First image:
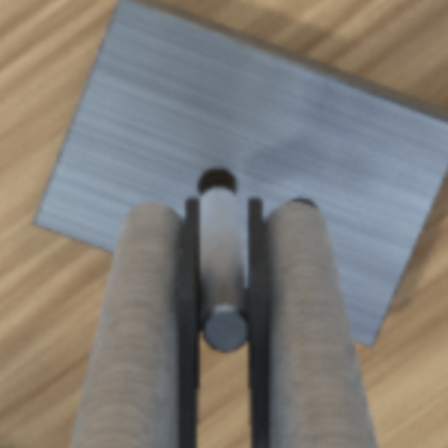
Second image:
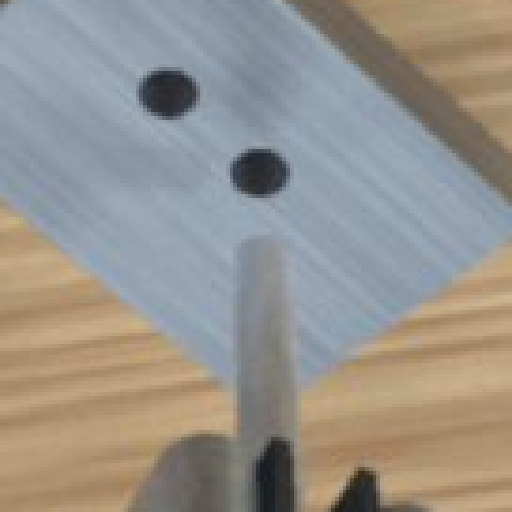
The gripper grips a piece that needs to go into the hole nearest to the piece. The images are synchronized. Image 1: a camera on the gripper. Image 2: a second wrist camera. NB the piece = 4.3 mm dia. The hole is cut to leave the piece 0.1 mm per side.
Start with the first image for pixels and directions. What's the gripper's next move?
It's lined up and straight, so push it straight in.
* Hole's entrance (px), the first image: (217, 186)
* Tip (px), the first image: (218, 206)
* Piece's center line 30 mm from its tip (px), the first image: (224, 303)
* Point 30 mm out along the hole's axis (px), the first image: (223, 274)
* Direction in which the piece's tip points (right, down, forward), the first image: [-0.02, -0.17, 0.99]
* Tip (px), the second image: (262, 255)
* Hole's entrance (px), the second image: (259, 173)
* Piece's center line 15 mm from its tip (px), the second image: (268, 430)
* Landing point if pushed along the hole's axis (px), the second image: (259, 174)
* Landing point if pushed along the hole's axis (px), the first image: (217, 185)
